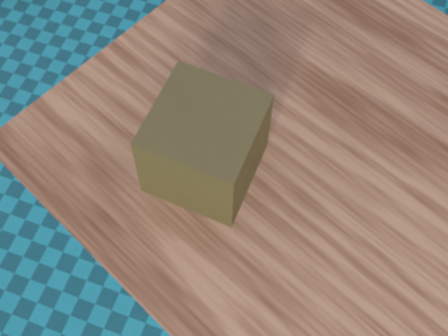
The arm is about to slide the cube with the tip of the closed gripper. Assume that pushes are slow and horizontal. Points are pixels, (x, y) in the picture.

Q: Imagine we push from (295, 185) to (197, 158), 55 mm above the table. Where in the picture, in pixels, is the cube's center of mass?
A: (205, 144)

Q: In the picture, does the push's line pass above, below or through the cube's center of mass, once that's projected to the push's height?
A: Below it

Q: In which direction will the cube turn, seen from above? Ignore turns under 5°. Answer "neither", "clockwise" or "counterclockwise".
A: clockwise
